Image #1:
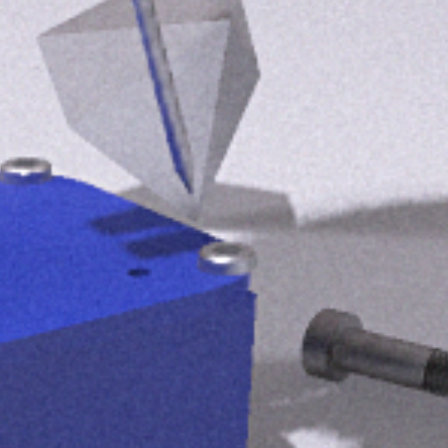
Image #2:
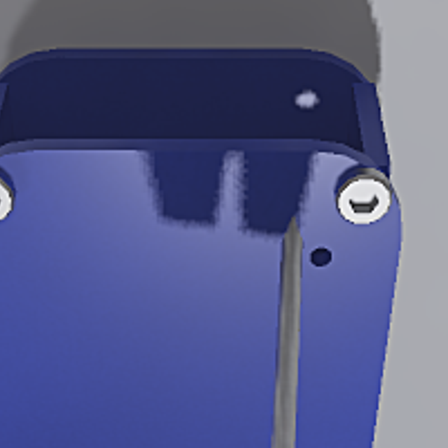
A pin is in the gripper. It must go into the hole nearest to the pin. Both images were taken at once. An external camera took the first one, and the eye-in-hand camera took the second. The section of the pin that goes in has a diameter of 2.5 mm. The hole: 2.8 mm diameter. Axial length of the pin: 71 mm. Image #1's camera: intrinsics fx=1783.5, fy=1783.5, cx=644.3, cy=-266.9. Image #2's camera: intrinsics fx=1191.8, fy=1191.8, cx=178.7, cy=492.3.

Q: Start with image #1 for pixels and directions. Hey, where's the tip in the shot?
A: (191, 194)
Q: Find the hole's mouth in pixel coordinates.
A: (139, 272)
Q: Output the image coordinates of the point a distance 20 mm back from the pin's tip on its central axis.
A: (153, 43)
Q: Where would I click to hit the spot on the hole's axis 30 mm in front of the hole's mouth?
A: (154, 18)
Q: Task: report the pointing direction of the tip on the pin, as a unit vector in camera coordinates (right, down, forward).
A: [0.18, 0.96, 0.22]
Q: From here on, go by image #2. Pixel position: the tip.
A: (293, 217)
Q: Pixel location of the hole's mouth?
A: (320, 257)
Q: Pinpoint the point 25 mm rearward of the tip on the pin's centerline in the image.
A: (285, 399)
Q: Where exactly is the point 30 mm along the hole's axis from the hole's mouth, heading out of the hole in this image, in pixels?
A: (337, 413)
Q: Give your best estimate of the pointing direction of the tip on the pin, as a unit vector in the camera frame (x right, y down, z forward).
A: [0.08, -0.89, 0.46]
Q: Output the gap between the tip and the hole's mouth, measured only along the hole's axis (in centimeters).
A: 0.65 cm
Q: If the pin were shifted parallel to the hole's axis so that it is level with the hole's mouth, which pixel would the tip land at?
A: (291, 187)
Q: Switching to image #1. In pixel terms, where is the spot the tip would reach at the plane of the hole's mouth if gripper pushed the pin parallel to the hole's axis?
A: (188, 246)
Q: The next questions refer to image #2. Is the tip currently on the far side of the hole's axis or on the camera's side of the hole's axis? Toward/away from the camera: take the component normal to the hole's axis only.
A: camera's side
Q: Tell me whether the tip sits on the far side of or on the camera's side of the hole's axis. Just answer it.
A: camera's side
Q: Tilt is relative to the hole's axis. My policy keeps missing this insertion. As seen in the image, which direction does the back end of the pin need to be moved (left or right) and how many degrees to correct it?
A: Right, 6 degrees
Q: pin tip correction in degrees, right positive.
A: -6
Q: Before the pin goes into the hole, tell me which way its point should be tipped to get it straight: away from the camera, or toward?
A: Away
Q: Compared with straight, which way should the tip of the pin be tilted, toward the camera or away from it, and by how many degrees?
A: Away from the camera, 17°
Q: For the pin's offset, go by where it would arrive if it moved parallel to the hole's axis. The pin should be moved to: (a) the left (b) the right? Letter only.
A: b
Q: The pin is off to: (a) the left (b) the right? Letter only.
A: a
